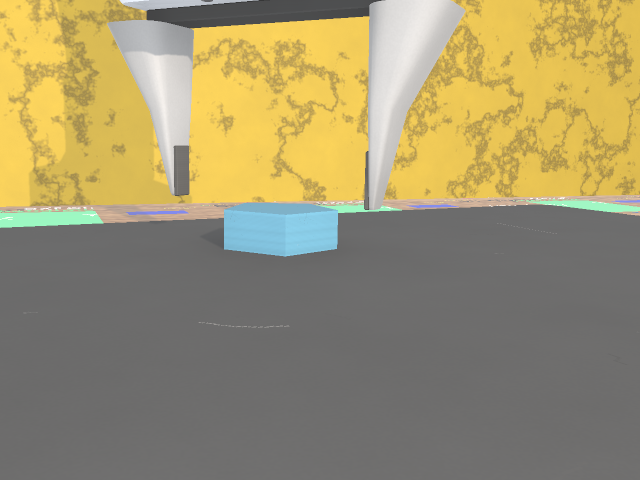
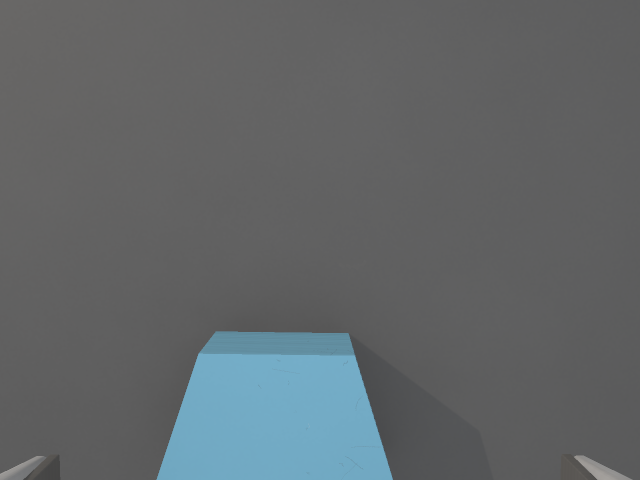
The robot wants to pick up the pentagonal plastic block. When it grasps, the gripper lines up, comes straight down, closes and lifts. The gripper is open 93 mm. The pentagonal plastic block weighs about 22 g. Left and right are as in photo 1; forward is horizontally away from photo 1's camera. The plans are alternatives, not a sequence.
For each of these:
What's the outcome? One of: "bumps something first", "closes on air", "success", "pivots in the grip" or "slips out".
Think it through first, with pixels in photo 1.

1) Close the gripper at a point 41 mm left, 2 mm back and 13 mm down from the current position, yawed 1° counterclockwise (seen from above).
Open fingertips: (93, 222) and (266, 239)
Their height above the table: 5 mm
Way in: a finger hits the pentagonal plastic block at (272, 212).
Answer: bumps something first

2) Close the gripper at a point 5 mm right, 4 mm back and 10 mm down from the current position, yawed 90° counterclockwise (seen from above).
Open fingertips: (216, 238) and (328, 214)
Their height above the table: 9 mm
Way in: clear.
The fingers overlap it by 8 mm from their tips.
Width at the pads: 44 mm
Once gripped, the pads press on it head-on.
Weight: about 22 g
Center of mass: (280, 227), 2 mm horizontally from the middle of where it's gripped
The pads can hold that.
Answer: success
